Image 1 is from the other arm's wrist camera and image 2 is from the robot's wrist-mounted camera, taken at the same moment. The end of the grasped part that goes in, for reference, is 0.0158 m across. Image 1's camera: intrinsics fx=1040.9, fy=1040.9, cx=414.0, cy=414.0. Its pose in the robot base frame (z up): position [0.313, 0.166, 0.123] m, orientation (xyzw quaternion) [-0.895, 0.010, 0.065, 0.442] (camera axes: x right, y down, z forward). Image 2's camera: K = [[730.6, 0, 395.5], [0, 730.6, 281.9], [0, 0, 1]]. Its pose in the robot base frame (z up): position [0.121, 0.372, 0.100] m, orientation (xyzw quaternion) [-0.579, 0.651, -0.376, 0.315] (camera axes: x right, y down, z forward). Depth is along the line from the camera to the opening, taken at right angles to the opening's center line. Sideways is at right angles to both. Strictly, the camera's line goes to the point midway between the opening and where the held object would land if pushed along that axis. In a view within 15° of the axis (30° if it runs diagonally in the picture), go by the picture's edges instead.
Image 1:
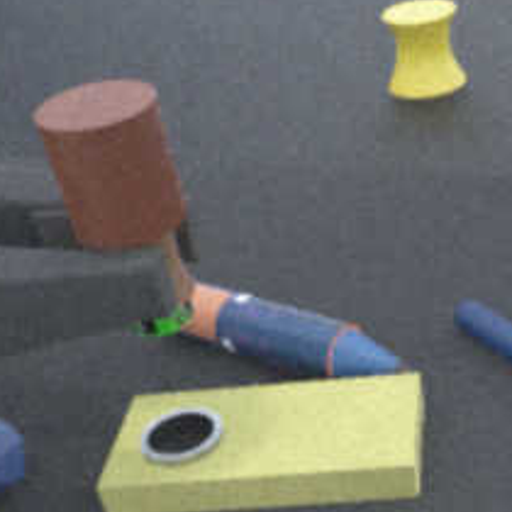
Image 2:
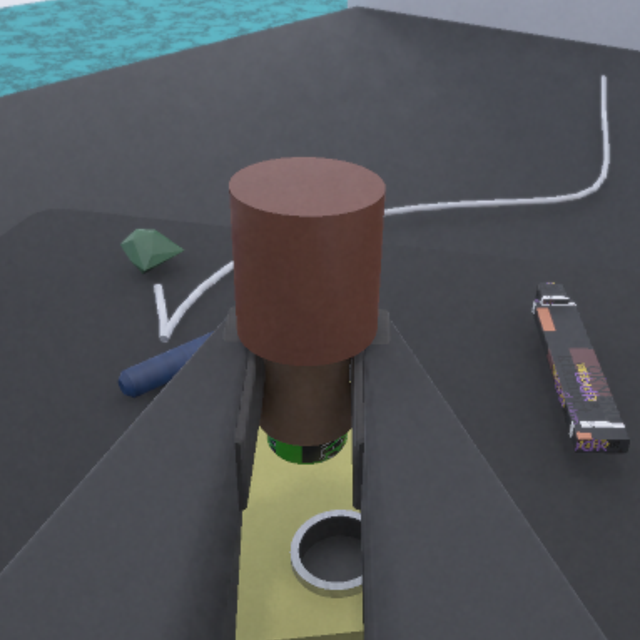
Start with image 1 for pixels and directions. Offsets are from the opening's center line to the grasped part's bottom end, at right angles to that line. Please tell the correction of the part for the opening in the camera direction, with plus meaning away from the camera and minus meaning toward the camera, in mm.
-4.3 mm
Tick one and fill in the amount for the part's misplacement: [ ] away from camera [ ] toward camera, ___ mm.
Away from camera, 4.3 mm
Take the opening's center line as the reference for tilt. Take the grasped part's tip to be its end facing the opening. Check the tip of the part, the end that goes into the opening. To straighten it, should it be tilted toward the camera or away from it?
Toward the camera
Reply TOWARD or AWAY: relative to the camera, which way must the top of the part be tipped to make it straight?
AWAY
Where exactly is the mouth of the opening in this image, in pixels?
(180, 433)
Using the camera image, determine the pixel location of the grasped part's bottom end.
(161, 318)
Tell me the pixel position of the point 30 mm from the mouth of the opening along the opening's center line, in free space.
(147, 332)
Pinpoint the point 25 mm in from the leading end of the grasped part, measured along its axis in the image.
(132, 225)
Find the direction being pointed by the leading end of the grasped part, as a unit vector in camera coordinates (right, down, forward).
[0.10, 0.77, 0.63]
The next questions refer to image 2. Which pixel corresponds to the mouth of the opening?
(338, 547)
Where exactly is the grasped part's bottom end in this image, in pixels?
(307, 437)
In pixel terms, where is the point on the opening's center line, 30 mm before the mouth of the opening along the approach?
(336, 444)
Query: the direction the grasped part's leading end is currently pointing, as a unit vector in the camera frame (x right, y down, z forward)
[-0.06, 0.87, 0.49]
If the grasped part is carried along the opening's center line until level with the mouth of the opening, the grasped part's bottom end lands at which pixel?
(312, 541)
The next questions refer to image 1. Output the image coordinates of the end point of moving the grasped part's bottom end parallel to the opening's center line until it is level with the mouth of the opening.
(193, 418)
